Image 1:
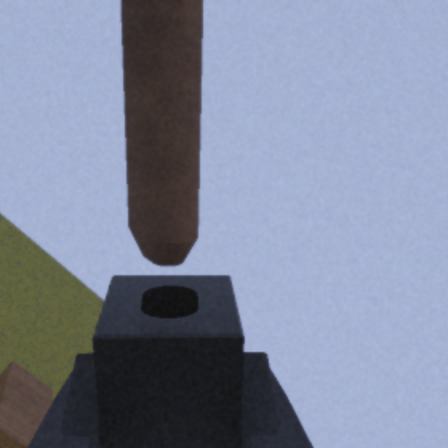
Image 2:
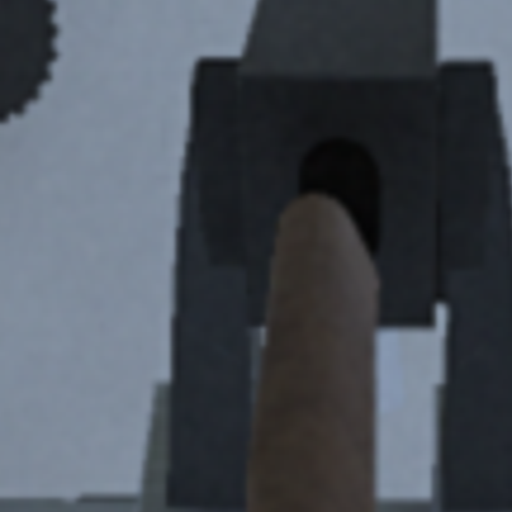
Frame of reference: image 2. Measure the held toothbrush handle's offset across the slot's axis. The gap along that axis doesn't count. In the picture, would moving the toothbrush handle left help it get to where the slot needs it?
No
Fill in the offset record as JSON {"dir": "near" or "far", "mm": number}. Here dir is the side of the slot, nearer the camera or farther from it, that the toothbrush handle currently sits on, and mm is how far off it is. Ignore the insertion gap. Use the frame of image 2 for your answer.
{"dir": "far", "mm": 1.4}
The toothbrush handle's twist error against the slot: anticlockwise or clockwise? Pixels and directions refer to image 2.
The twist error is anticlockwise.
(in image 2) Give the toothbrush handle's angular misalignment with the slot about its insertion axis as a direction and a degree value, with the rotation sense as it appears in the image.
anticlockwise 26 deg
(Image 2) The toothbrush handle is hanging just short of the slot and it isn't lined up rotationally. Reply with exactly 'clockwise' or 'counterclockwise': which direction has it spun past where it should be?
counterclockwise
